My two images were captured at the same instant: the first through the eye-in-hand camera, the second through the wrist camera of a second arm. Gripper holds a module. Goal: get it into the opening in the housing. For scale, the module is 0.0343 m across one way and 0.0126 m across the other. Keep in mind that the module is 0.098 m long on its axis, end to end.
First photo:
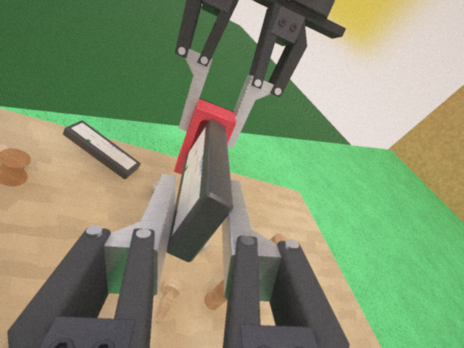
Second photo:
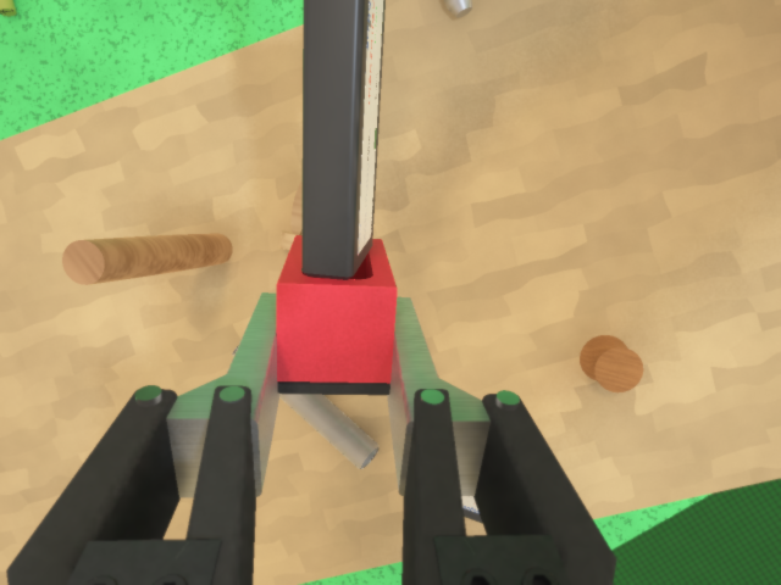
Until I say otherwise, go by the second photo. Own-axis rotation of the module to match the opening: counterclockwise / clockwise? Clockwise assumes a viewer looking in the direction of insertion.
Counterclockwise
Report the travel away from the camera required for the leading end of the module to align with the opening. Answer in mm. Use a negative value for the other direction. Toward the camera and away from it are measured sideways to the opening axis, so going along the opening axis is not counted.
4
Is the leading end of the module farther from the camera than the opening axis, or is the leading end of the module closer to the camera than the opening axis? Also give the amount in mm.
4 mm closer
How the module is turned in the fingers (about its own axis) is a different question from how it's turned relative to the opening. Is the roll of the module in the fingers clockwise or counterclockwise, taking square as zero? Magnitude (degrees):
27° clockwise
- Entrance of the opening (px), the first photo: [203, 148]
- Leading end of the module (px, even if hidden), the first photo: [205, 142]
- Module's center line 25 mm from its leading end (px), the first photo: [204, 157]
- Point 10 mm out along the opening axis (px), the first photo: [203, 154]
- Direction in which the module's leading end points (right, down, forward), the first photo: [-0.04, -0.47, 0.88]
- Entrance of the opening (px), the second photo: [338, 257]
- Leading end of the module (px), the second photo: [340, 261]
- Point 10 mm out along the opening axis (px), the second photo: [339, 221]
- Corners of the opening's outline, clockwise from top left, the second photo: [310, 239], [367, 241], [374, 280], [300, 277]
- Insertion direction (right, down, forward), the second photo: [-0.06, 0.94, 0.34]
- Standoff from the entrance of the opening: 0 mm
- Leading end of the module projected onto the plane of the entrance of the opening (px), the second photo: [340, 261]
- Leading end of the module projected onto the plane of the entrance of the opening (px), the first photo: [205, 142]
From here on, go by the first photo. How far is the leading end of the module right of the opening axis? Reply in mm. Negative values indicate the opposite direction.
1
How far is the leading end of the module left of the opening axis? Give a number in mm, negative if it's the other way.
-1
